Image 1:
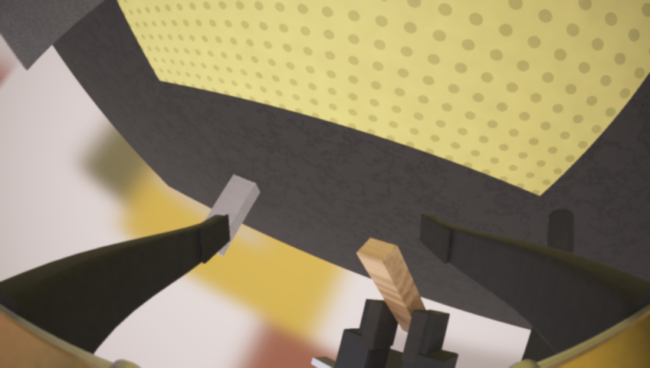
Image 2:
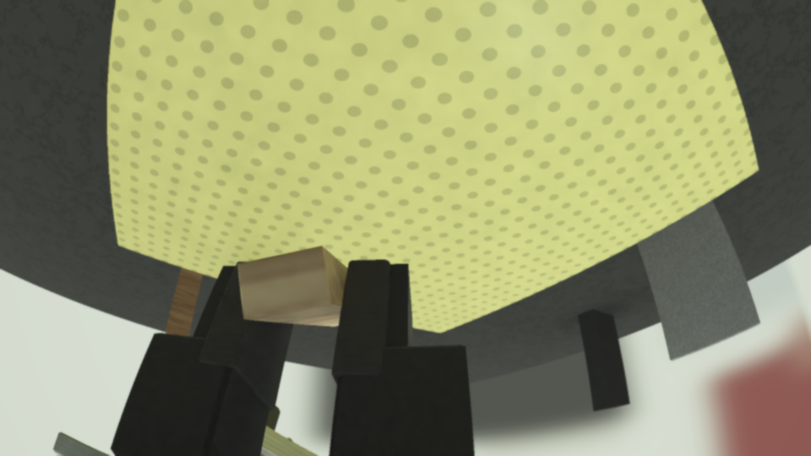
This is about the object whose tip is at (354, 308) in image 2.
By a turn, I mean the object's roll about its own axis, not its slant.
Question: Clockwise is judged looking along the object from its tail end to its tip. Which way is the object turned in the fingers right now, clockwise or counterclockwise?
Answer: counterclockwise
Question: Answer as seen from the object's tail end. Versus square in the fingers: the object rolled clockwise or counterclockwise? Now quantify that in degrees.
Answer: 11 degrees counterclockwise
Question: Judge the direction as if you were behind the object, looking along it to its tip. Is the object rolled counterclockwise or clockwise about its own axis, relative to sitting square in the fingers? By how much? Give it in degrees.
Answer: 11 degrees counterclockwise
